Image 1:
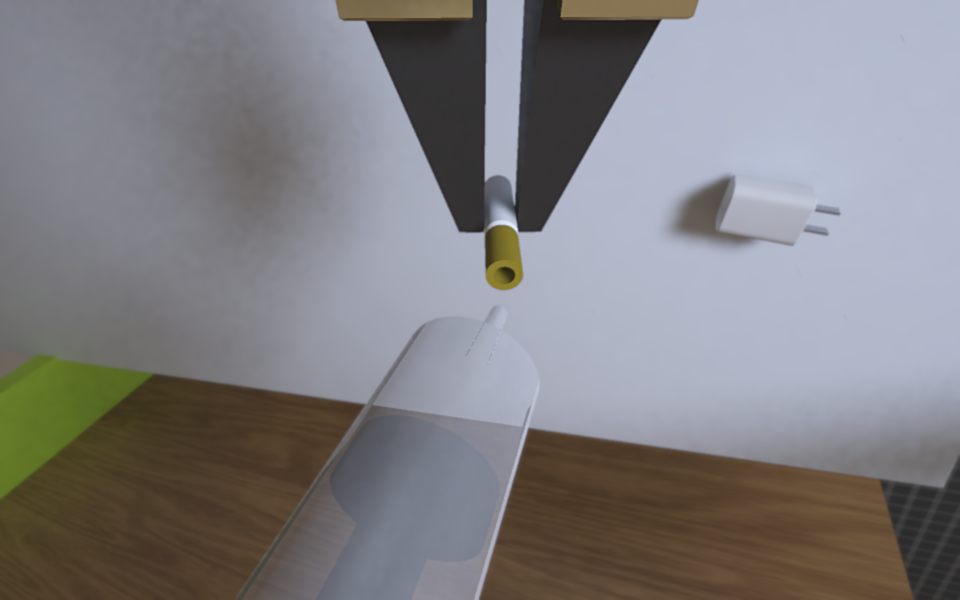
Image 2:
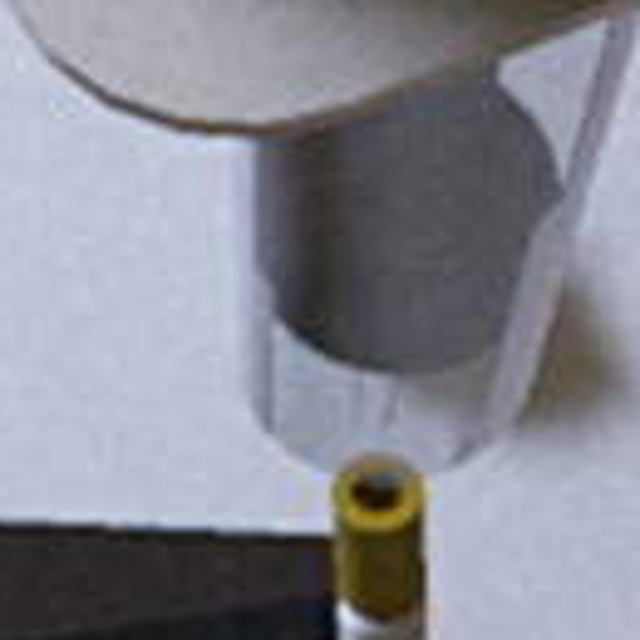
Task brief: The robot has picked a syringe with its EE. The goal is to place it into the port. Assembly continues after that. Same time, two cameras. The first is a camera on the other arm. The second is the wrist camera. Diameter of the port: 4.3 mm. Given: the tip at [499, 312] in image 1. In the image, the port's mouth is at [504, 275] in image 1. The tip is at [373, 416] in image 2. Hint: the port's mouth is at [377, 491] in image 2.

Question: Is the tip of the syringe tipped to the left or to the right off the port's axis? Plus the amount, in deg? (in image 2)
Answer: left, 4°
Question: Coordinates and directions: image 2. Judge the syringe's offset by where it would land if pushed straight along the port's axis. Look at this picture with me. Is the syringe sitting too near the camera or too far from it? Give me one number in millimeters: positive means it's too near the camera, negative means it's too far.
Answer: +1.6 mm
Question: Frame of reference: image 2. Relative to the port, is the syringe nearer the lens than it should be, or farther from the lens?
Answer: Nearer
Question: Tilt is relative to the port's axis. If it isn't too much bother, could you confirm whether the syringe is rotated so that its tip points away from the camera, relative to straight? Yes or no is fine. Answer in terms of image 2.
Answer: Yes
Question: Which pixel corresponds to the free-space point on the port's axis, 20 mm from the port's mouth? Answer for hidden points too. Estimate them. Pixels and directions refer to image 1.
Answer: [510, 349]
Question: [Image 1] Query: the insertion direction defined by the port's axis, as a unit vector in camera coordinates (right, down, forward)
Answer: [-0.01, -0.64, 0.77]
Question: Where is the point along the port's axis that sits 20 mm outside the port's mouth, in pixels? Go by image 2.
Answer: [368, 326]
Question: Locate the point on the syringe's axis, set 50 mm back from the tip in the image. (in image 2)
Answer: [415, 95]
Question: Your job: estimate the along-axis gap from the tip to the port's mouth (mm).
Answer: 11.6 mm
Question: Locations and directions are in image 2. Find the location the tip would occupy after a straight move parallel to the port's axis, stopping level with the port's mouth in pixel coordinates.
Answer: [378, 507]
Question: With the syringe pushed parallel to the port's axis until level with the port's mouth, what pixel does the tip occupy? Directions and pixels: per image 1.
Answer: [496, 273]
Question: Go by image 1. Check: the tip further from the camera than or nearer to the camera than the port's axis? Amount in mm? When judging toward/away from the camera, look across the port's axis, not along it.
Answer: nearer, 0.7 mm
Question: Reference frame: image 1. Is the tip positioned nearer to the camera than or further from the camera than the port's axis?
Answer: nearer
